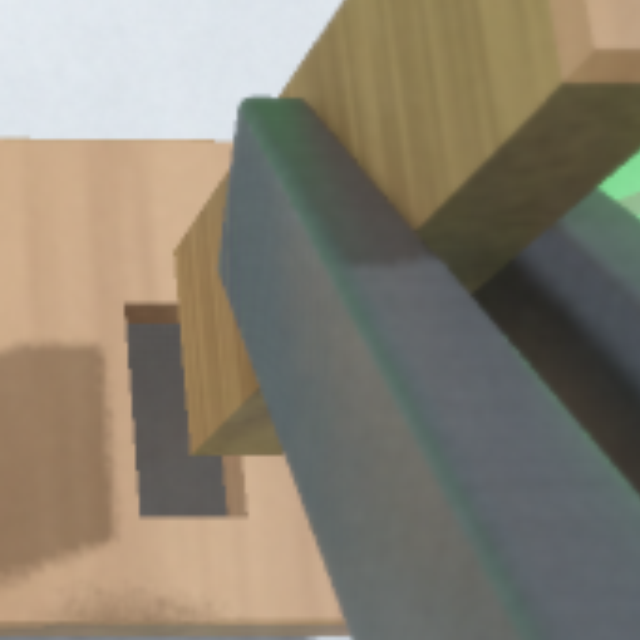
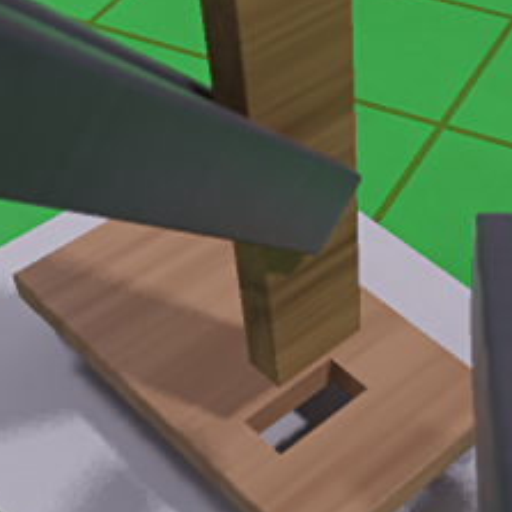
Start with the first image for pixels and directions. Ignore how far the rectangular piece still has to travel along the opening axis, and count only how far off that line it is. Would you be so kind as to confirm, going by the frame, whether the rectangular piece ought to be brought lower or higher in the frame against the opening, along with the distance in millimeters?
Lower, 0.9 mm

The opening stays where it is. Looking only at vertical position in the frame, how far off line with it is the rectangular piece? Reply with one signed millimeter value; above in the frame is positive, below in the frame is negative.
+0.9 mm
